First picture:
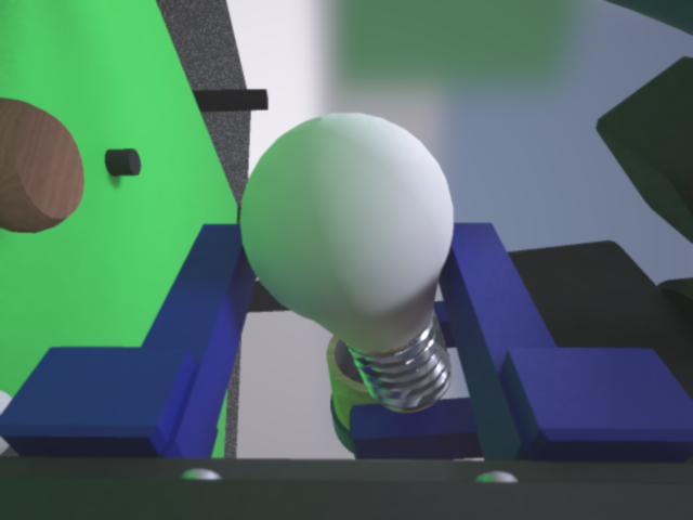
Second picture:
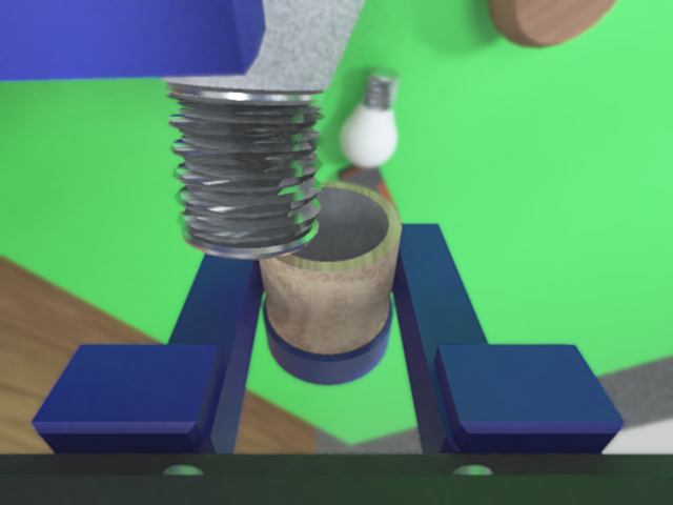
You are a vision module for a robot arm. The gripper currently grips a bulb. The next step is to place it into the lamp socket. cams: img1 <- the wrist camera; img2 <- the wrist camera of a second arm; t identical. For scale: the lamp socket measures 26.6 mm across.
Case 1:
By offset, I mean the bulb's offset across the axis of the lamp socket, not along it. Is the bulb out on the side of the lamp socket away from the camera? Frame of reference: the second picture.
No
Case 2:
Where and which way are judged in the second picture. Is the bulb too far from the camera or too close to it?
Too close to the camera, by 8.8 mm.
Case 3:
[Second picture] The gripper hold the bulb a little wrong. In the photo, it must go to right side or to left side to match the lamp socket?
Right side
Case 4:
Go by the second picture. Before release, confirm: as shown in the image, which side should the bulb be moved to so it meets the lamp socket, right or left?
Right
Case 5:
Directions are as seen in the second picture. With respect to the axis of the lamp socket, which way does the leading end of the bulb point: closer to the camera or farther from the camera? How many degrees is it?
Closer, 15°
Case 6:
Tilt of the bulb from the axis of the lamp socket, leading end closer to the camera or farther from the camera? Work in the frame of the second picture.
Closer
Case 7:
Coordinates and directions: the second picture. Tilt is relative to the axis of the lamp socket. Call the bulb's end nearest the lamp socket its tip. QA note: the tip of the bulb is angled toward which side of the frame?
Left
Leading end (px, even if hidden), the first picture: (410, 376)
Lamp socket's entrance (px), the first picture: (373, 351)
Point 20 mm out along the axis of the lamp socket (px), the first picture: (371, 308)
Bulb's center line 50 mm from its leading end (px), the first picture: (354, 240)
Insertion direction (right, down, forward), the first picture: [0.09, 0.80, 0.59]
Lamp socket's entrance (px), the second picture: (327, 220)
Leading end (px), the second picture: (251, 231)
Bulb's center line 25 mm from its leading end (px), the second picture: (247, 89)
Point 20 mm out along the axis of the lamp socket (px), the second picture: (327, 134)
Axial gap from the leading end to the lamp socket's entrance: 5.4 mm
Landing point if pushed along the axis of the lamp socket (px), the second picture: (254, 252)
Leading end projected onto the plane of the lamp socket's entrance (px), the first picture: (409, 387)
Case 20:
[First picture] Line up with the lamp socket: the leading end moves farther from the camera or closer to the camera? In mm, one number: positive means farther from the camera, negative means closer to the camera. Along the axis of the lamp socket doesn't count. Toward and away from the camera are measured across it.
13.8
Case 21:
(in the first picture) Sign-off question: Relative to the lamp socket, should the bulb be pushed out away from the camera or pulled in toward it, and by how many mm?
Out away from the camera, 13.8 mm
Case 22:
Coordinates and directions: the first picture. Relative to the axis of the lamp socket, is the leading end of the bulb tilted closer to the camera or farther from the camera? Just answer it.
Closer
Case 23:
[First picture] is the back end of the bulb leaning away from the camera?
yes
